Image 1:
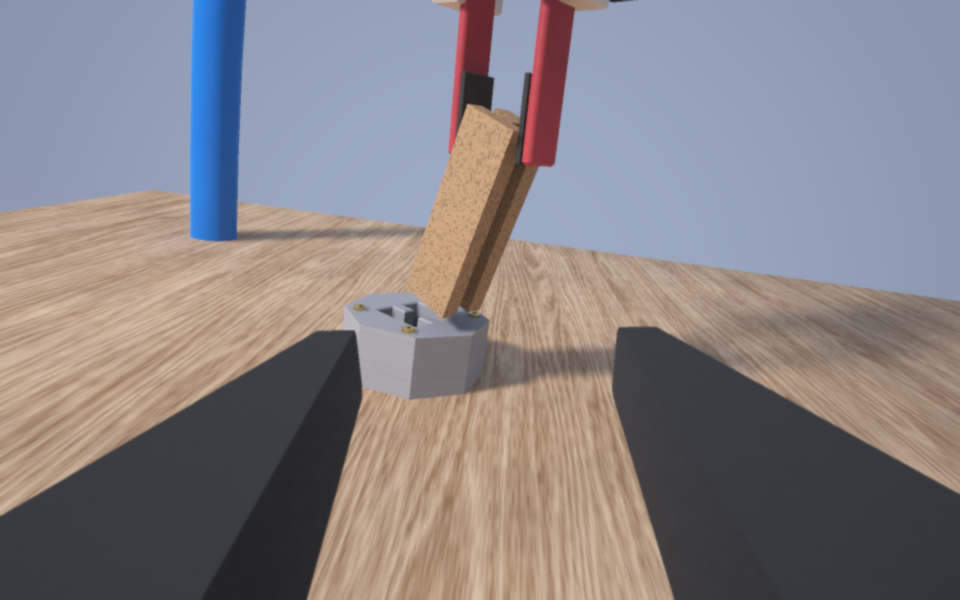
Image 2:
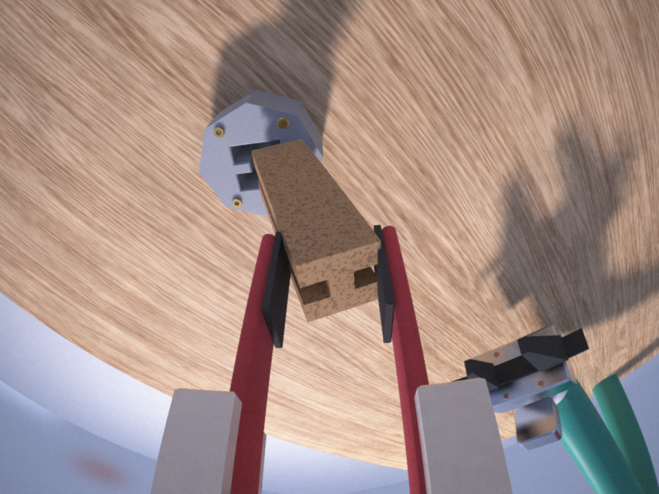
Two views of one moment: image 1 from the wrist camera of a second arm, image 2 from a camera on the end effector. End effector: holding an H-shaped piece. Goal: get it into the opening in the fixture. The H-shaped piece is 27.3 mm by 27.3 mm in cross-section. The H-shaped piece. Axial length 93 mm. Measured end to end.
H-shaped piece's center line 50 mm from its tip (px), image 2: (306, 215)
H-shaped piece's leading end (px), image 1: (443, 298)
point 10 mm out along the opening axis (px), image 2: (256, 174)
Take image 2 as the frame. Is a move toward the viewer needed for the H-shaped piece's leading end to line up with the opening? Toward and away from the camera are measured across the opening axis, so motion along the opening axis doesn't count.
no
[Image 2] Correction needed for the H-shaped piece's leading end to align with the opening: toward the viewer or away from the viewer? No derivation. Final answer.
away
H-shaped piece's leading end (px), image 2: (280, 167)
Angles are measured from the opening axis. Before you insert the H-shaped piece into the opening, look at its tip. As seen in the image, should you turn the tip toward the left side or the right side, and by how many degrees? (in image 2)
The right side, 17 degrees
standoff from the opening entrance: 12 mm
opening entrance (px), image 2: (259, 166)
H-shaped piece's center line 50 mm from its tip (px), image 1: (477, 208)
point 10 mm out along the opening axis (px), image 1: (418, 294)
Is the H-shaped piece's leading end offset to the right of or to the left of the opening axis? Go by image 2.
right
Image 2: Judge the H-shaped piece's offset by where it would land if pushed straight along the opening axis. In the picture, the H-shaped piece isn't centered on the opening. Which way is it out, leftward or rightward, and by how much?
Rightward, 12 mm
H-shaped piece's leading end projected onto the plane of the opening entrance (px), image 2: (282, 158)
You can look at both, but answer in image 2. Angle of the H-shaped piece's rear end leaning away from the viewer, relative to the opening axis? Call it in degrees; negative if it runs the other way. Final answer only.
-7
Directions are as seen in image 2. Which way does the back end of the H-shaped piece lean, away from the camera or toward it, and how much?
Toward the camera, 7 degrees.
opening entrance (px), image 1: (416, 313)
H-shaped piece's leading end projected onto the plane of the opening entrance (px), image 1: (440, 320)
